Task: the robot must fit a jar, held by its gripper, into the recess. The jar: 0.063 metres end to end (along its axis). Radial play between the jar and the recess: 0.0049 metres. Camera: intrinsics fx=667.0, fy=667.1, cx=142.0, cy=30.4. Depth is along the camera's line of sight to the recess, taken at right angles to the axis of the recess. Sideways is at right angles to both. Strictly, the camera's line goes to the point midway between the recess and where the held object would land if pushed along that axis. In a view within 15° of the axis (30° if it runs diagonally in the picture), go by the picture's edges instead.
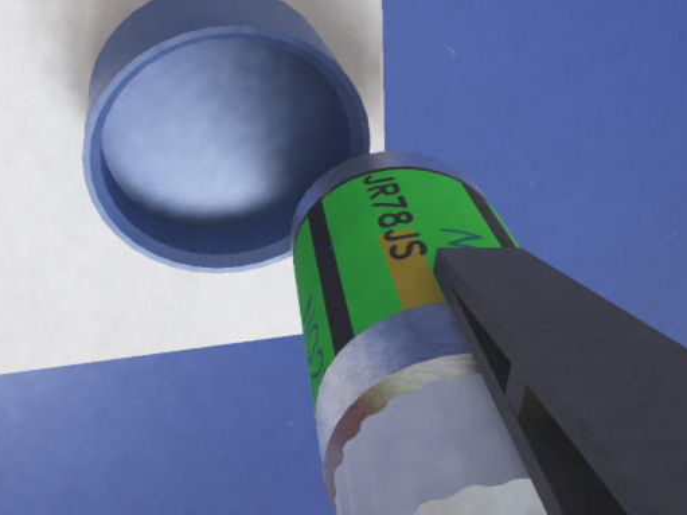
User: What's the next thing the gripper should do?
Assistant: Swing the jar's rear end 6 degrees right and 8 degrees to the far side, pivoting on its leading end. Move the jar 21.8 mm left and 25.8 mm to the near side. Then push it straight in.
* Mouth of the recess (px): (226, 159)
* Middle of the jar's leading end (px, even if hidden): (388, 233)
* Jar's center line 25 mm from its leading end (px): (425, 330)
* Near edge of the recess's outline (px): (177, 54)
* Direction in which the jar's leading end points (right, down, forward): [0.12, -0.30, 0.95]
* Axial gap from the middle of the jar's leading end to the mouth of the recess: 2.8 mm
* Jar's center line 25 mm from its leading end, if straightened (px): (449, 341)
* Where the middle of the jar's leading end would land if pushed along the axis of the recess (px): (382, 223)
